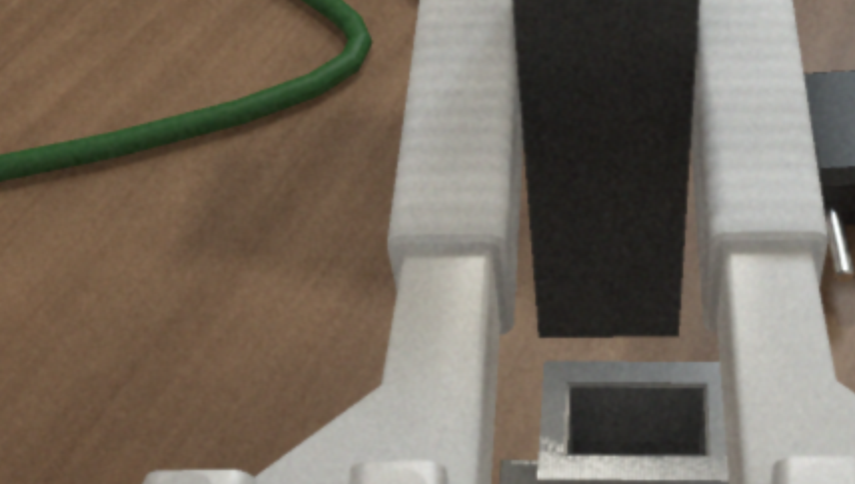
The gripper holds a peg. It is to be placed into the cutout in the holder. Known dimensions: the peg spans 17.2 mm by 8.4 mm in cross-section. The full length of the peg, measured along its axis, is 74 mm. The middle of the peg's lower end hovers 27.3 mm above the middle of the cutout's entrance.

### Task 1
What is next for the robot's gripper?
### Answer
Shift the peg 3.8 mm right. Then push it straight in.
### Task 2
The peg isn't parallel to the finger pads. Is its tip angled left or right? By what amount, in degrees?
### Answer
0°
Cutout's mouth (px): (636, 418)
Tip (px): (608, 308)
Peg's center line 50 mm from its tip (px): (606, 21)
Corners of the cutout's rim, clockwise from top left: (569, 384), (704, 386), (706, 453), (567, 452)
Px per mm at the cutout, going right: 7.2
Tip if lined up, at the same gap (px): (639, 309)
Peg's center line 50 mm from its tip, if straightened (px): (606, 21)
